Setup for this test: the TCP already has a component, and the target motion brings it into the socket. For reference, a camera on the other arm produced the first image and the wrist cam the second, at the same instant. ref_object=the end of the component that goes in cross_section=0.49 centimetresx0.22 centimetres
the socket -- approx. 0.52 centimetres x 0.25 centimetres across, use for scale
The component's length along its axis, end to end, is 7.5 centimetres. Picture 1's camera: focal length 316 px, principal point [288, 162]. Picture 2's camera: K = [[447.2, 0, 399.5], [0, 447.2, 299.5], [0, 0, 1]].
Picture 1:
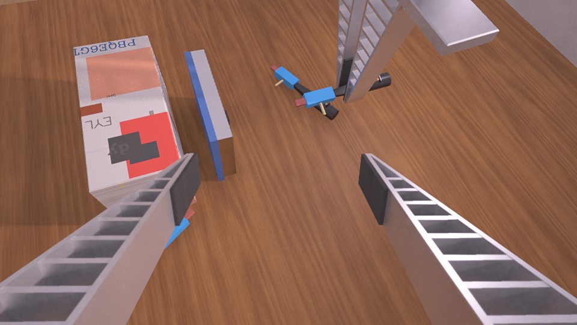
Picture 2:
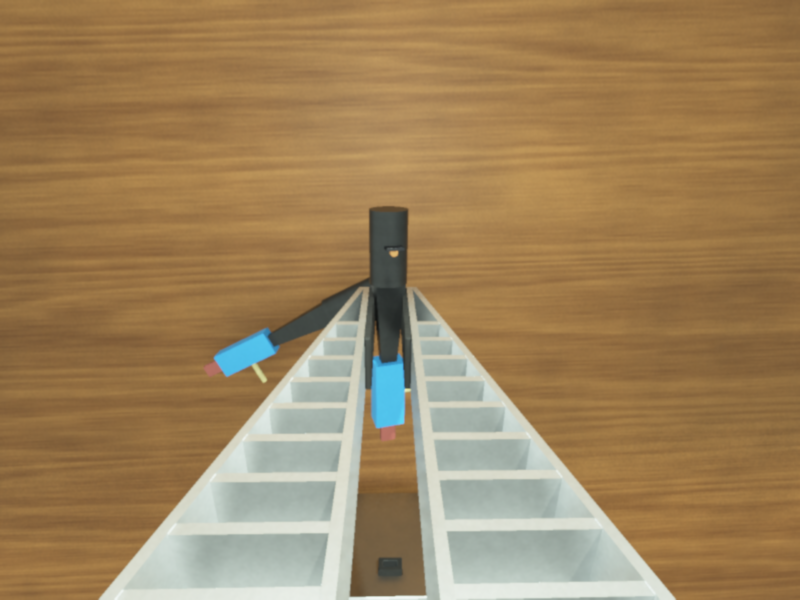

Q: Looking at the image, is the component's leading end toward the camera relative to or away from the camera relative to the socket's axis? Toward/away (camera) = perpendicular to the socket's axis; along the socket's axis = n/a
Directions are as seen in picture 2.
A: away

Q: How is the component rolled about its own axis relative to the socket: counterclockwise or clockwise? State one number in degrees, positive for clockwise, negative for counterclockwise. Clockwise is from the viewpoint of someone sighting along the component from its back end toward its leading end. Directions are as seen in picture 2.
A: -16

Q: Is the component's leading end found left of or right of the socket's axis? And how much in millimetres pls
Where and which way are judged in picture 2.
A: left, 1 mm

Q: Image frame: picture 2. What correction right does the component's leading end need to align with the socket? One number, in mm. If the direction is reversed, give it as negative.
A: 1

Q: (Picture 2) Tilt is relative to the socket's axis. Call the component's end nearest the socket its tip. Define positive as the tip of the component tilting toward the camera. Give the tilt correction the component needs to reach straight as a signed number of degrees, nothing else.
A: 4

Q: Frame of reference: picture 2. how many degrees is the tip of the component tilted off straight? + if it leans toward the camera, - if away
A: -4°

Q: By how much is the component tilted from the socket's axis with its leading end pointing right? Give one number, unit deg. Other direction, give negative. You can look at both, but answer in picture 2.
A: 0
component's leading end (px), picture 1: [295, 103]
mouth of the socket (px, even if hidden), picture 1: [228, 117]
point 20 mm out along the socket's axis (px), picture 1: [256, 110]
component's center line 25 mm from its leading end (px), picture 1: [327, 95]
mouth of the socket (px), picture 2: [390, 563]
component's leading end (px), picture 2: [387, 438]
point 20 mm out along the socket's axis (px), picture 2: [390, 517]
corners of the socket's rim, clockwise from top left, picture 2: [382, 560], [397, 560], [397, 566], [382, 566]
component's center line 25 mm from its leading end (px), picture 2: [387, 371]
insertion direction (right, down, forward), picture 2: [-0.01, 0.96, 0.29]
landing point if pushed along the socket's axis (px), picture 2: [387, 556]
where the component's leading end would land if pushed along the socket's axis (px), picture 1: [228, 118]
